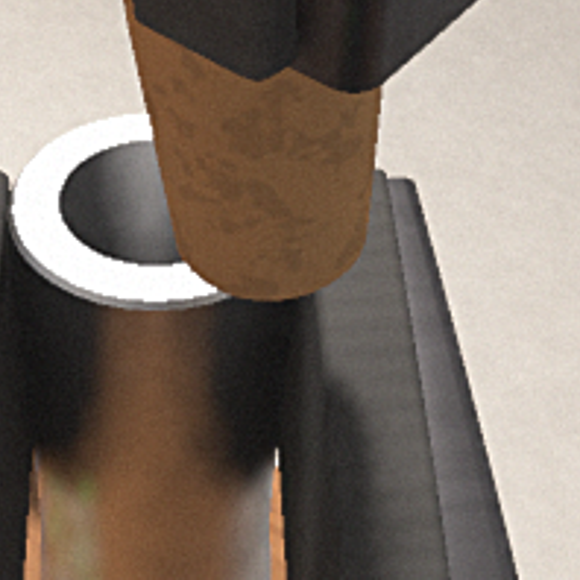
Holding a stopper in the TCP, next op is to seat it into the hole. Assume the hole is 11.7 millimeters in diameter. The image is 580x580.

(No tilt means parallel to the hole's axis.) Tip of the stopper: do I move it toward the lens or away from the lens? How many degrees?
Toward the lens, 3.0°
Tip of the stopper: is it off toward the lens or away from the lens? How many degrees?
Away from the lens, 3.0°
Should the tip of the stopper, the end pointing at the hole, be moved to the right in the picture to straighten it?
No
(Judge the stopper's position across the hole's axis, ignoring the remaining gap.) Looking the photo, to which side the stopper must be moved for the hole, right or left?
Left
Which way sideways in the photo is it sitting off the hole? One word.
right
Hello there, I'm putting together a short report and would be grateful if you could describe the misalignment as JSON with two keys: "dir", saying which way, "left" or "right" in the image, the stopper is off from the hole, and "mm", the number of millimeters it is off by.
{"dir": "right", "mm": 6.2}
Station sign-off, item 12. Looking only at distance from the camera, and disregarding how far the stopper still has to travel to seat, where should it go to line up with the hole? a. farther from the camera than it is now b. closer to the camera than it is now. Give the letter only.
a
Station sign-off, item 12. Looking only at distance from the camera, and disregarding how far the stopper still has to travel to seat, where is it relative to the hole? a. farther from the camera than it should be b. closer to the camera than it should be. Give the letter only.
b
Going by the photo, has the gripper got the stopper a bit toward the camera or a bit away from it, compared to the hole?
A bit toward the camera, 10.6 mm.
